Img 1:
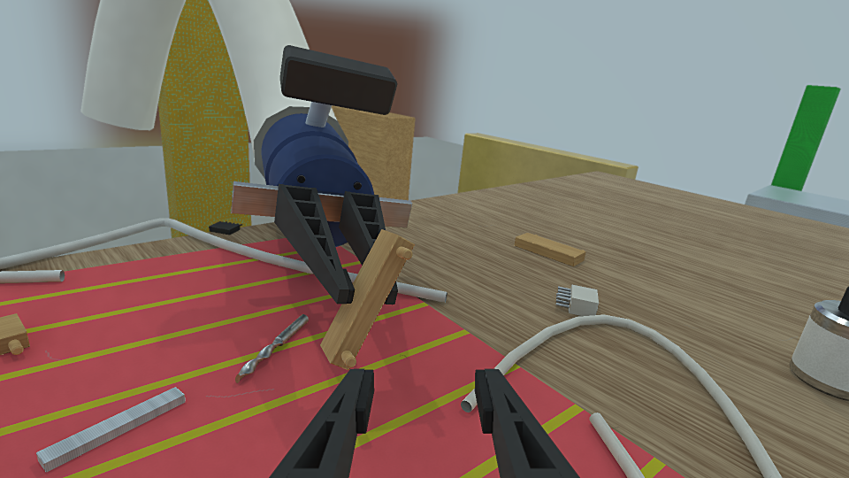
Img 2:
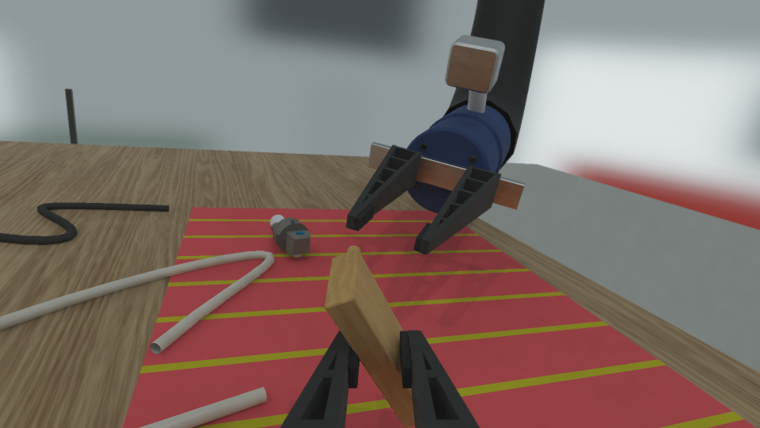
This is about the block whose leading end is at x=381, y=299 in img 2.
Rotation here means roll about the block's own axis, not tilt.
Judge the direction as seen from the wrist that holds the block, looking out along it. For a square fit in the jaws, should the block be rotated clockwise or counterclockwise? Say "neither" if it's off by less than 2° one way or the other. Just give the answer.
clockwise

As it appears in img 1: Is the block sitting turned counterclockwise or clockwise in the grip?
clockwise

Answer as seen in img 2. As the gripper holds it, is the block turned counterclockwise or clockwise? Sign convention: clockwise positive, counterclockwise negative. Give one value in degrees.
-23

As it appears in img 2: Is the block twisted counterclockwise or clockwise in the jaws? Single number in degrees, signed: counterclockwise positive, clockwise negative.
23
